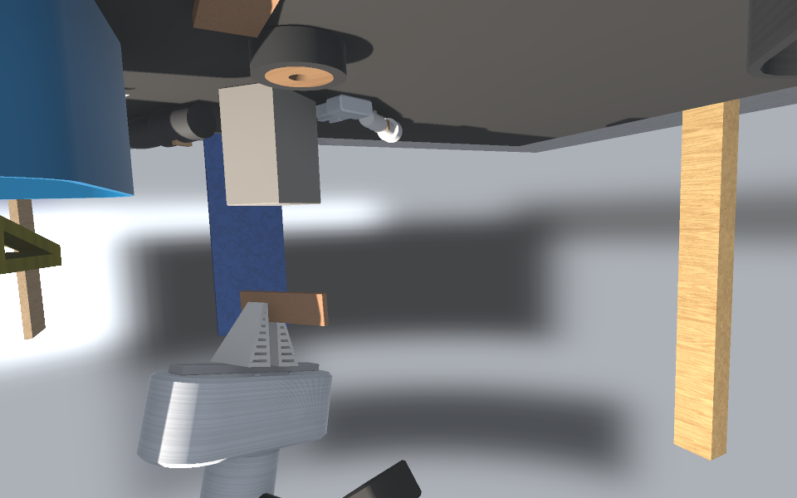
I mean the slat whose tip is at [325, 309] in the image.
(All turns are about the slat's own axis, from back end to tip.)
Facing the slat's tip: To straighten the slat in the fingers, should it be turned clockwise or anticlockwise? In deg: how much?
17° clockwise
